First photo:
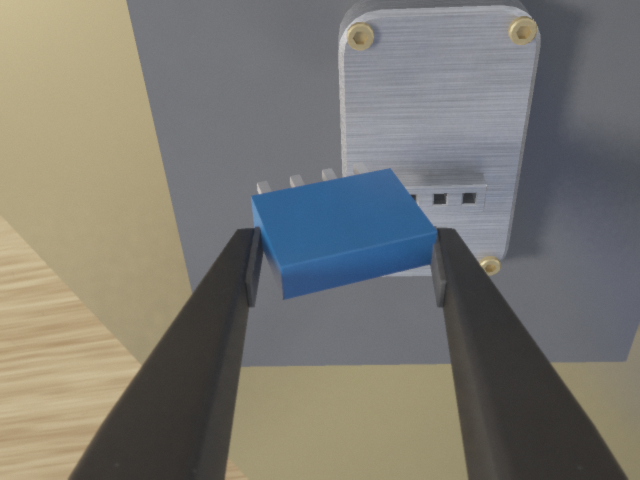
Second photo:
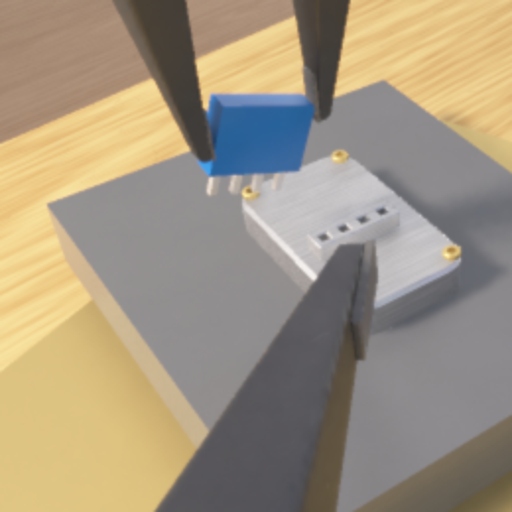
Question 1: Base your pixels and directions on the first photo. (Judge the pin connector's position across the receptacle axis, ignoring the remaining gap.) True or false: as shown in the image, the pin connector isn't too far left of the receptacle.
False

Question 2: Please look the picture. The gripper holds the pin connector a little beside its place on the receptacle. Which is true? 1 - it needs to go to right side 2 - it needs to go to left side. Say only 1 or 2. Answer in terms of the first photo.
1

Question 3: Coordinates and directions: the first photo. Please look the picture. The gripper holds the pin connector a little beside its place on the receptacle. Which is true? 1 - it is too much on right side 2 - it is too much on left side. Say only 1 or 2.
2

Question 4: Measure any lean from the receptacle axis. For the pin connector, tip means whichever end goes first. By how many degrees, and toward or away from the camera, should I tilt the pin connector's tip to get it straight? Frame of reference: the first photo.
4 degrees, away from the camera.

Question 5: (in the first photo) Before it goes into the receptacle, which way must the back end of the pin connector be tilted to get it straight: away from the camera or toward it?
The back end must be tilted 4° toward the camera.

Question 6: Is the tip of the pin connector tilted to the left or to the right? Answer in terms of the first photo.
The tip is tilted to the left.

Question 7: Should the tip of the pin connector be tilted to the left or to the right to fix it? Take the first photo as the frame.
The tip should be tilted to the right.

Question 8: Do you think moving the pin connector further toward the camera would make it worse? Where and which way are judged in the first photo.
Yes

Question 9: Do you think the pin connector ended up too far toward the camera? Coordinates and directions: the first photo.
Yes

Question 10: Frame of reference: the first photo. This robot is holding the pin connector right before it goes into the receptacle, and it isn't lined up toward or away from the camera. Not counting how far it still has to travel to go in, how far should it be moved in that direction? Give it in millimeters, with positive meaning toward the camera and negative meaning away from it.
-20.3 mm
